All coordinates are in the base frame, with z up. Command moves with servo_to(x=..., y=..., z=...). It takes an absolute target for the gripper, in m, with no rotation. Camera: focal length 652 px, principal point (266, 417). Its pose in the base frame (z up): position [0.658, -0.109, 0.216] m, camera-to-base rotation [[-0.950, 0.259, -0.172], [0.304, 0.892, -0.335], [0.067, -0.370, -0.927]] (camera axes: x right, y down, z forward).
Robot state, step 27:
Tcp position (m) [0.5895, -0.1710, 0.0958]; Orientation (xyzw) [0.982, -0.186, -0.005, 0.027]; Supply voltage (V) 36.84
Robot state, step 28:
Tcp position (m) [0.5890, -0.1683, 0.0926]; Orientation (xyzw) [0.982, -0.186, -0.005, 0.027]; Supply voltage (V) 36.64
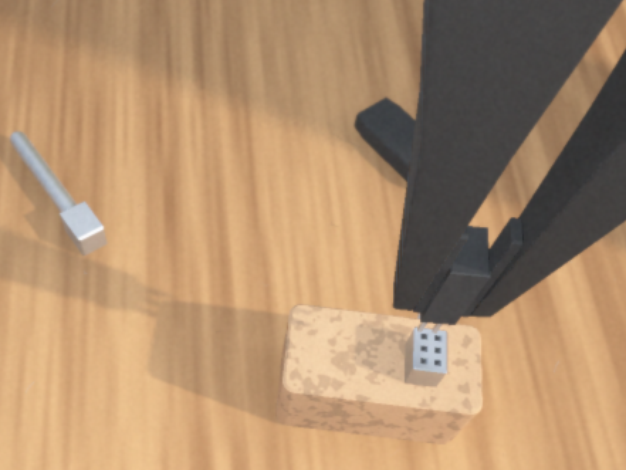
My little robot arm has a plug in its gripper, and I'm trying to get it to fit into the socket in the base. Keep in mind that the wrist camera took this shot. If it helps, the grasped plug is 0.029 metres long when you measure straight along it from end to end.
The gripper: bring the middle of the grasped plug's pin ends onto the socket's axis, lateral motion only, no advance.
servo_to(x=0.5867, y=-0.1638, z=0.0926)

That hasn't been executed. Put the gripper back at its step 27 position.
servo_to(x=0.5895, y=-0.1710, z=0.0958)

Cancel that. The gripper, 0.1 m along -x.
servo_to(x=0.4890, y=-0.1683, z=0.0926)

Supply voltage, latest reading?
36.64 V
